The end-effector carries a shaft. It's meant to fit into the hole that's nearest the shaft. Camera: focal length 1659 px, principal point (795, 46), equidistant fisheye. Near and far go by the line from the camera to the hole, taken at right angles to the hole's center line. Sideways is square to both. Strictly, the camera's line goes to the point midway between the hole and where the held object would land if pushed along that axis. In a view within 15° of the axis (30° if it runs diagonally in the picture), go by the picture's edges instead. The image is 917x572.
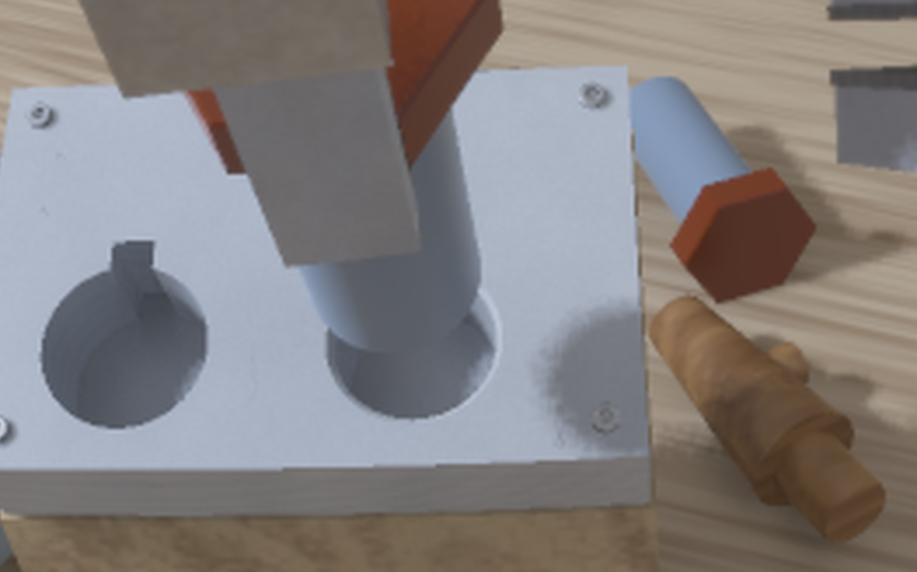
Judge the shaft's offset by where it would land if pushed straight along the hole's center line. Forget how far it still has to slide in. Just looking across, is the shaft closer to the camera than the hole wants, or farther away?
closer

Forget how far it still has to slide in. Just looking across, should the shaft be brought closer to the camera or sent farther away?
farther away
